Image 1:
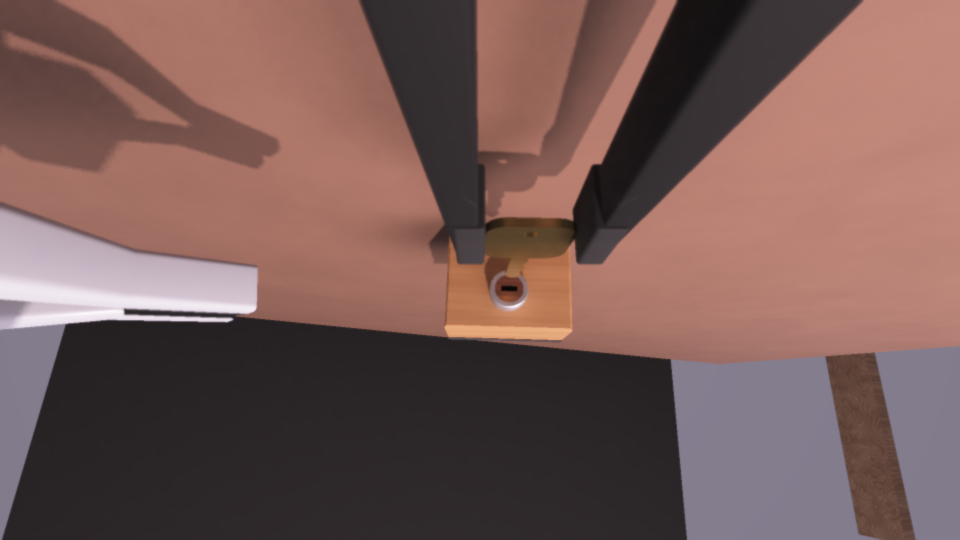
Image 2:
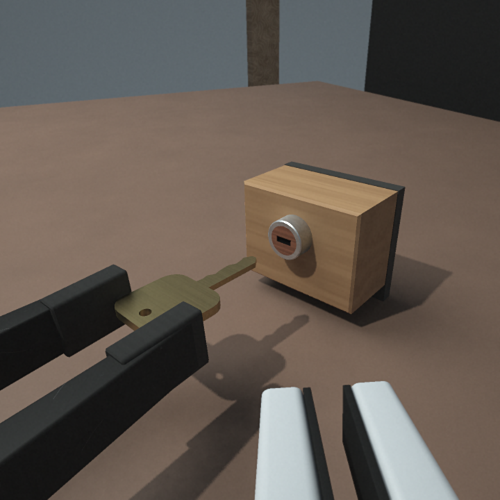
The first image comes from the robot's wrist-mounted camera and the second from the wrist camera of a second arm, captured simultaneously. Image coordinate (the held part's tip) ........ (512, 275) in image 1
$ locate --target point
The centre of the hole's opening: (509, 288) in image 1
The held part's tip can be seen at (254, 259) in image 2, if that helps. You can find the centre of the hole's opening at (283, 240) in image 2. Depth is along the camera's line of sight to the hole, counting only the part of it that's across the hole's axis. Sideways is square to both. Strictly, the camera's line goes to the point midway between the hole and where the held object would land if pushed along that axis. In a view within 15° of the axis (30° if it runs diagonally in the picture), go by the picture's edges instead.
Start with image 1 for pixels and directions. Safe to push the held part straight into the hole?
Not yet. Tilt the held part's tail end 3° to the left, pivoting on its tip. Shift the held part 1.1 mm nearer to the camera. Then slide it straight in.
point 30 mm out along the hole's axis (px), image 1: (514, 268)
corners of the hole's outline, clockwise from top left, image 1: (501, 285), (517, 285), (517, 291), (501, 291)
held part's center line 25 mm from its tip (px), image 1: (521, 254)
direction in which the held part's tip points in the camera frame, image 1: [-0.05, 0.29, 0.95]
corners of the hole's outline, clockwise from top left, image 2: (276, 235), (290, 240), (290, 246), (276, 241)
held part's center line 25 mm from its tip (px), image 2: (203, 286)
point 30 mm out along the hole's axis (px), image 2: (231, 270)
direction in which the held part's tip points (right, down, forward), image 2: [0.71, -0.36, 0.61]
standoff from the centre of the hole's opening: 17.4 mm
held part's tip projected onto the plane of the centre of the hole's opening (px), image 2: (283, 243)
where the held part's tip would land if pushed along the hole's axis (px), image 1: (509, 286)
